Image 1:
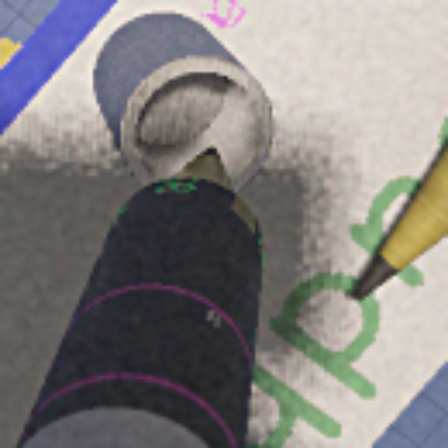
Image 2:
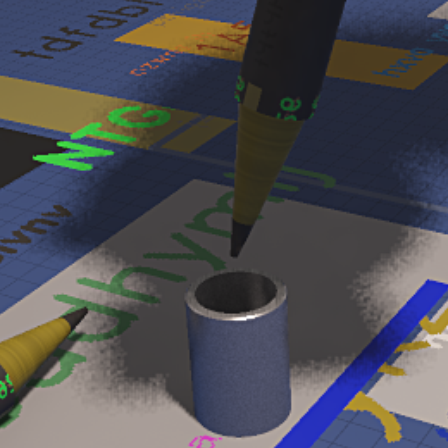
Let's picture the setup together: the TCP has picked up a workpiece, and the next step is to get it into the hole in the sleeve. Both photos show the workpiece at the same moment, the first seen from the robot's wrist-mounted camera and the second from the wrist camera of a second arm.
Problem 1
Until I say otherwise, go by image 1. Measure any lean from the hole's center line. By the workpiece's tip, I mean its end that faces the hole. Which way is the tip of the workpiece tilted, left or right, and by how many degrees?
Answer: Right, 16.4 degrees
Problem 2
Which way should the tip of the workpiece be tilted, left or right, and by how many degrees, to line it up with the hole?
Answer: Left, 16.4 degrees
